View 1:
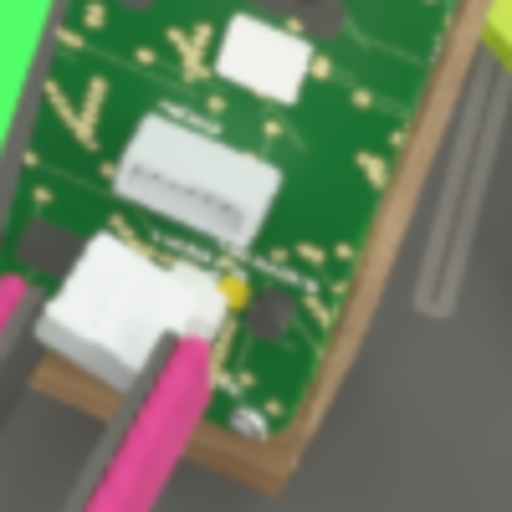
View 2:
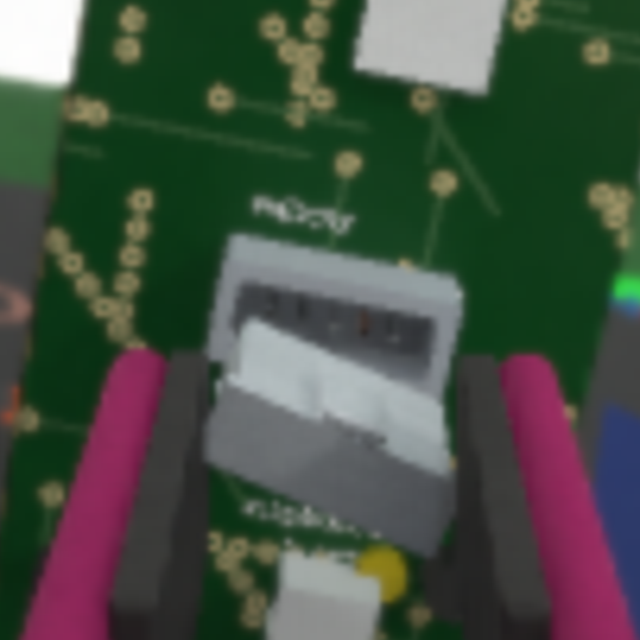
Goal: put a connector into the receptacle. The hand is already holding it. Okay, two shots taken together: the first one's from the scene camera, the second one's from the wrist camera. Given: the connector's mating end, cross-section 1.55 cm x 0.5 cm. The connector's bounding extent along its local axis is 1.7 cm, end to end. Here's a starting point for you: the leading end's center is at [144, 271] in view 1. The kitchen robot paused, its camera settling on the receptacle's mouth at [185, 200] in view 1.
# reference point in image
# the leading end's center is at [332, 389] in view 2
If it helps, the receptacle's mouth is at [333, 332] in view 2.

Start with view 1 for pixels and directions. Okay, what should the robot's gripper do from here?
Roll the connector 13 degrees counterclockwise, as seen from its back end. Then guide it straight in.
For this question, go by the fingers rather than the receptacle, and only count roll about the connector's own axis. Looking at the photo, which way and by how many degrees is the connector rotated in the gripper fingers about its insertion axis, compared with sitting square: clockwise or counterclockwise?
clockwise, 24°
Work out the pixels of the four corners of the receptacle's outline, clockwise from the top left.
[133, 163], [245, 213], [237, 237], [126, 188]
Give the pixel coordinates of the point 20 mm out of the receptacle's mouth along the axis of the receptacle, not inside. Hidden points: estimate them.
[126, 303]
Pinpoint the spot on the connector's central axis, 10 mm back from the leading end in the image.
[114, 323]
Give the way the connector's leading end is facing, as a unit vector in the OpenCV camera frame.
[0.52, -0.67, 0.53]
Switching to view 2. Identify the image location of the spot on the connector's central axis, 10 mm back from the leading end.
[331, 436]
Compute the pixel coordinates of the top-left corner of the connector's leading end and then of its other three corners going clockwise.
[248, 315], [444, 402], [414, 461], [219, 376]
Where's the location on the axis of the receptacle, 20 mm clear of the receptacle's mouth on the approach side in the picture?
[331, 418]
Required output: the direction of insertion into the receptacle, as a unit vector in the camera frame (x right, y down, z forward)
[0.02, -0.34, 0.94]
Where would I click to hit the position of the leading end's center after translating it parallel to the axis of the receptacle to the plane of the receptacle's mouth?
[333, 332]
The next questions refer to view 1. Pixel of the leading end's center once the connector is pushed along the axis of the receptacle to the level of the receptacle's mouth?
[185, 200]
